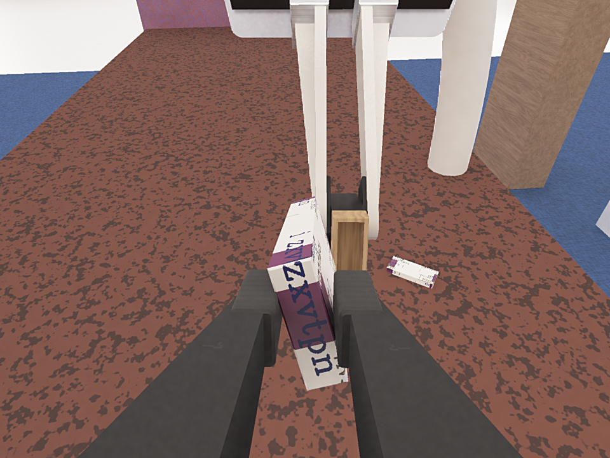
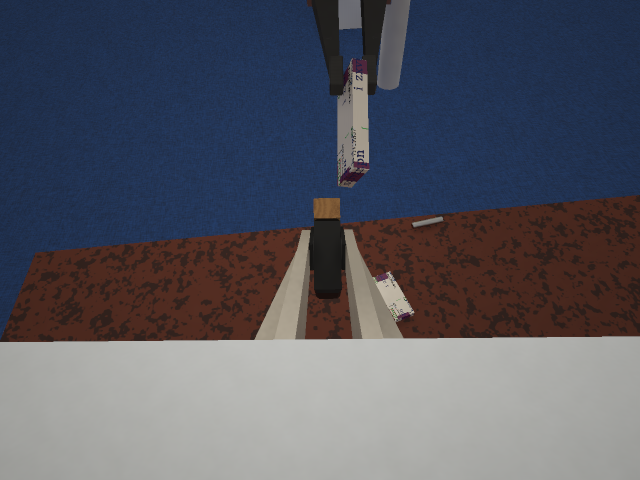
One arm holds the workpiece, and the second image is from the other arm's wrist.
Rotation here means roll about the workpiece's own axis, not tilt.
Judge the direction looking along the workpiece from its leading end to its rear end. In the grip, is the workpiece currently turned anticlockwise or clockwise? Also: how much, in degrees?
16° clockwise
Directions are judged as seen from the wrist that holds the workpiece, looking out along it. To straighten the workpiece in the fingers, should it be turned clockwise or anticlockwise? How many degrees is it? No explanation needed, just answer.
16° clockwise
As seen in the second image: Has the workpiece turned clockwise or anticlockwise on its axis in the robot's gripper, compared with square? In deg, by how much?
16° clockwise
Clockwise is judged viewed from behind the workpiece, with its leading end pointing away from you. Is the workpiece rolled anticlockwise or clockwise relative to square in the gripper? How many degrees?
16° anticlockwise
